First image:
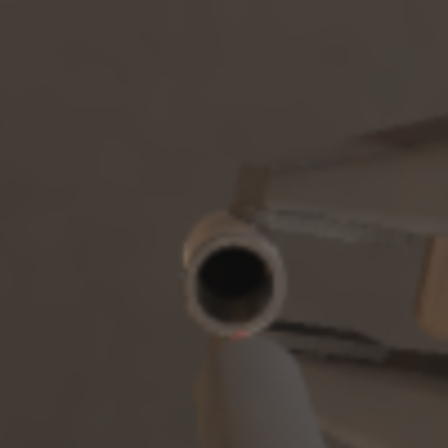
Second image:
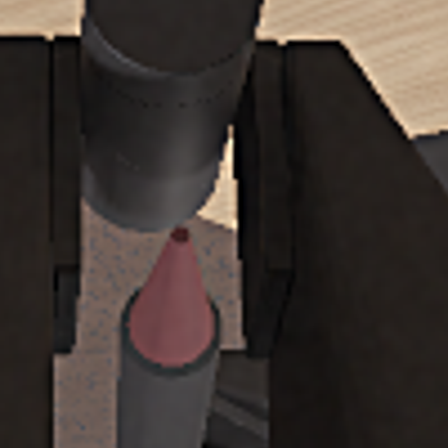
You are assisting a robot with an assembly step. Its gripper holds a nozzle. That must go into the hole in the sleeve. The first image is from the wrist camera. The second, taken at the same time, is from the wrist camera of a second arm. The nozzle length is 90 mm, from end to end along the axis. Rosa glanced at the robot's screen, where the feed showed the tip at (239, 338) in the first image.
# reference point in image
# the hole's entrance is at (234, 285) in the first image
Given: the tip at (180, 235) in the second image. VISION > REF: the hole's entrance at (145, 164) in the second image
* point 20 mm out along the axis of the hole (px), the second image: (130, 252)
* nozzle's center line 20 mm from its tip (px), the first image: (247, 380)

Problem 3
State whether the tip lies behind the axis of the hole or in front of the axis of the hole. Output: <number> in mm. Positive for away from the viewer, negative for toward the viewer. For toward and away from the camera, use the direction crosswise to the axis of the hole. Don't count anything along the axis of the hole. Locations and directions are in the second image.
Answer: -0.2
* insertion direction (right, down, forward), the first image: [0.06, -0.27, 0.96]

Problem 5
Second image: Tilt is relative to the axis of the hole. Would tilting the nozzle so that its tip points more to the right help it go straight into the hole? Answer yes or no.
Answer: yes
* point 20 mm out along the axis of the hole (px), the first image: (237, 310)
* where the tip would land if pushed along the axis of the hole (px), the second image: (194, 177)
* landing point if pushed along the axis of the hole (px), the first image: (237, 320)
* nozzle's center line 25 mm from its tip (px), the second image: (170, 332)

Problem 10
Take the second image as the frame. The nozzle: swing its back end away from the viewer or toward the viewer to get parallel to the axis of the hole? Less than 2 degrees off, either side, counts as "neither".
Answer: neither

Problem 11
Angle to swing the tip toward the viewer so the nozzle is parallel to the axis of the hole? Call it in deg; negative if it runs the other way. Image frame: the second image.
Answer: 1
